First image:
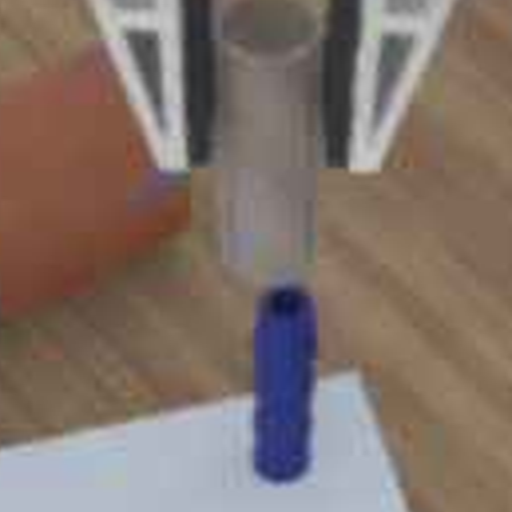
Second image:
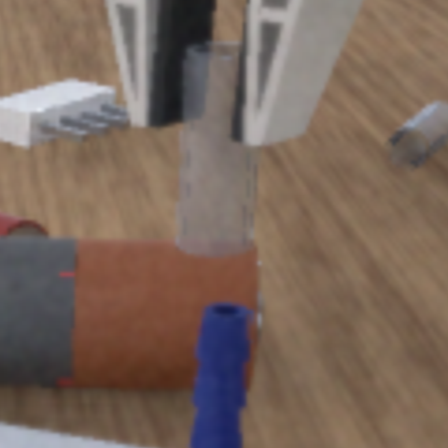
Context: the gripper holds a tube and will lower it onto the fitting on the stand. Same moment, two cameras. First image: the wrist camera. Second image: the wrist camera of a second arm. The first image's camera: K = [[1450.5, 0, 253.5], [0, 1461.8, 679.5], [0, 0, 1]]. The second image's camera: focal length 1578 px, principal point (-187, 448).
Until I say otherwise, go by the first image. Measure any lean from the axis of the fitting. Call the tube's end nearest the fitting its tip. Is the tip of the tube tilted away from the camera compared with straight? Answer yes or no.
no

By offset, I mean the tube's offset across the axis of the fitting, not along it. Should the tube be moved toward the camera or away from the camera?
away from the camera

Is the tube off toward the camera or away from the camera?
toward the camera

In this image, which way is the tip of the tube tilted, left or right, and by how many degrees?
Right, 2 degrees

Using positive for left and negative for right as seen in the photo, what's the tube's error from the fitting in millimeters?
+1.7 mm

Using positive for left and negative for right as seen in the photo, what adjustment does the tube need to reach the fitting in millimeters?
-1.7 mm
